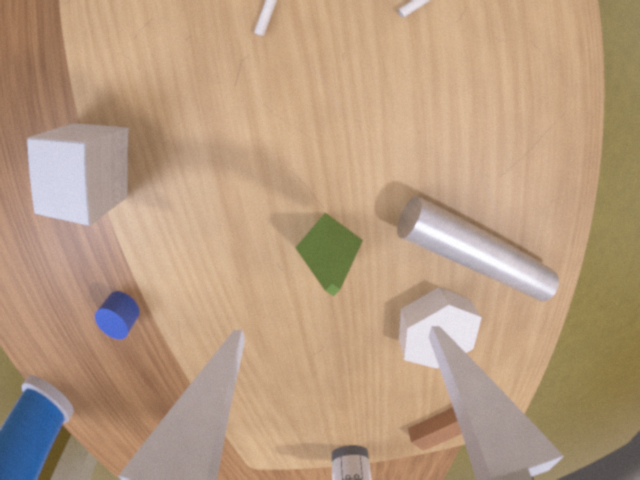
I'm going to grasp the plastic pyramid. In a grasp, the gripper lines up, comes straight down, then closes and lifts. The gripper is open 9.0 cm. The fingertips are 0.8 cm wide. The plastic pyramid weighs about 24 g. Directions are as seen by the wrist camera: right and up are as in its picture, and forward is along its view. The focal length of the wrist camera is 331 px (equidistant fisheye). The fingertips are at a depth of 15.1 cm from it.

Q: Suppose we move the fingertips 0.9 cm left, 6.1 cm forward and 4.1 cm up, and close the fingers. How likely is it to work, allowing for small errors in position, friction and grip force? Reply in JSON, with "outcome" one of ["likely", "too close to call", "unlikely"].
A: {"outcome": "unlikely"}
